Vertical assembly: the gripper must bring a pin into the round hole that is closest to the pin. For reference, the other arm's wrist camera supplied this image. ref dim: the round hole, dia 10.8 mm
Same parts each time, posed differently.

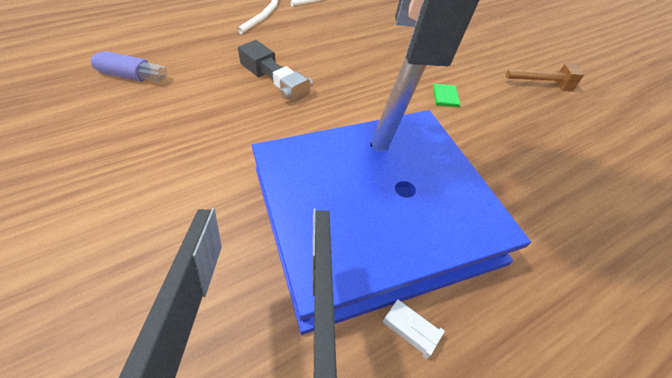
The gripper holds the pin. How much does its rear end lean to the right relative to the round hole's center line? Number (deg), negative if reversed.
9
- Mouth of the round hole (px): x=379, y=145
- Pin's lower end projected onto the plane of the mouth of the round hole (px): x=379, y=145
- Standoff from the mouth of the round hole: 1 mm

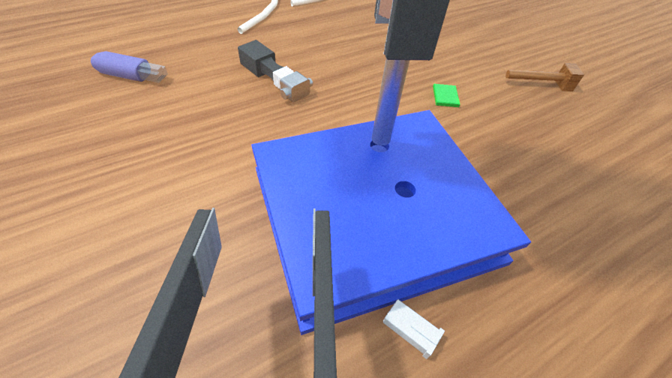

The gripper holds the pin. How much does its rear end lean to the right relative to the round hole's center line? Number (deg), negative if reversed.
0
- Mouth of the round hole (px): x=379, y=145
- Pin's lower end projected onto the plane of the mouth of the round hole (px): x=379, y=145
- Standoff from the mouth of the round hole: 5 mm

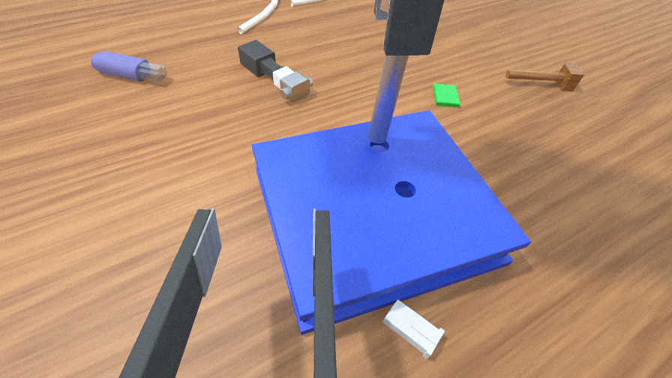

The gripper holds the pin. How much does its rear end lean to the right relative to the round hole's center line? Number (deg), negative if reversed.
2
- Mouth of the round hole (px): x=379, y=145
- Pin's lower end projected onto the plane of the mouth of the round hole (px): x=376, y=142
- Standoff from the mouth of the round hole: 4 mm

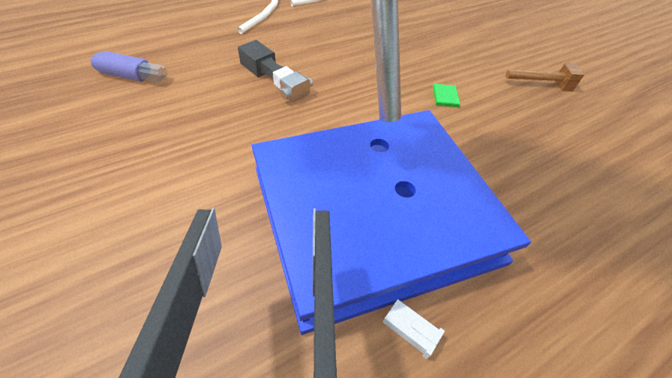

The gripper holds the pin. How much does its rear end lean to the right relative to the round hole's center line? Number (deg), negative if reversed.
-14
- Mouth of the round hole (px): x=379, y=145
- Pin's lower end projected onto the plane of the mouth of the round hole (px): x=381, y=158
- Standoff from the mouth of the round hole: 29 mm

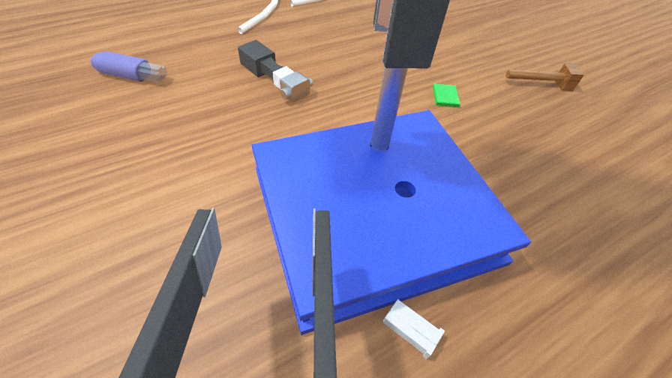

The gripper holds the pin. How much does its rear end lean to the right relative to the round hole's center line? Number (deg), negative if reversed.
0
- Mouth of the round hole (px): x=379, y=145
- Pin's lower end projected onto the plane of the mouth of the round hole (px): x=379, y=145
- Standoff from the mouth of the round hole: 2 mm

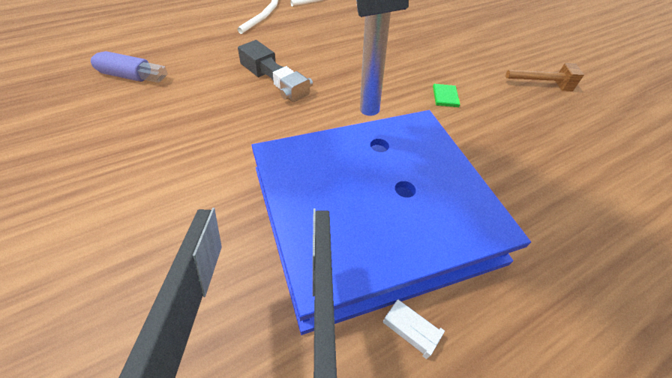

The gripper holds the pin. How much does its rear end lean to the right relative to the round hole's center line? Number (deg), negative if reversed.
-4
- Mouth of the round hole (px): x=379, y=145
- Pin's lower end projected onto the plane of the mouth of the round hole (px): x=365, y=138
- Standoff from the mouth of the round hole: 20 mm

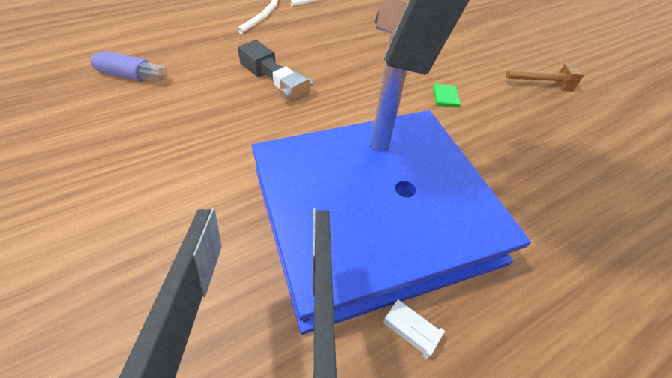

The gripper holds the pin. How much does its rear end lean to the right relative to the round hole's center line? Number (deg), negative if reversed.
0
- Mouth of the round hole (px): x=379, y=145
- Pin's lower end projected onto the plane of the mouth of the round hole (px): x=379, y=145
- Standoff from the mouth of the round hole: 0 mm

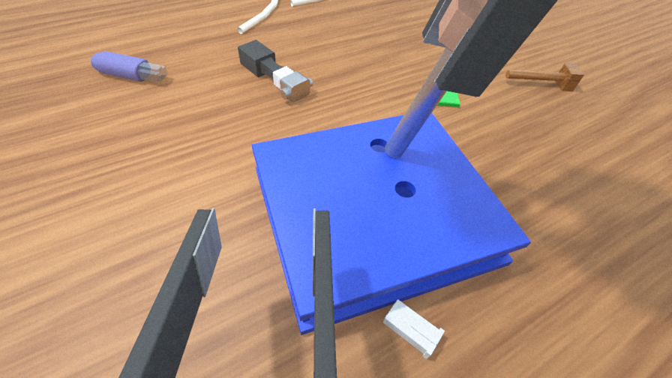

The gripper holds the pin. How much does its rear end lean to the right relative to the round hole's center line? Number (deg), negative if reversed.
13
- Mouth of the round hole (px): x=379, y=145
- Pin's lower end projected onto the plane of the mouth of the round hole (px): x=393, y=152
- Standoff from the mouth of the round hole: 1 mm
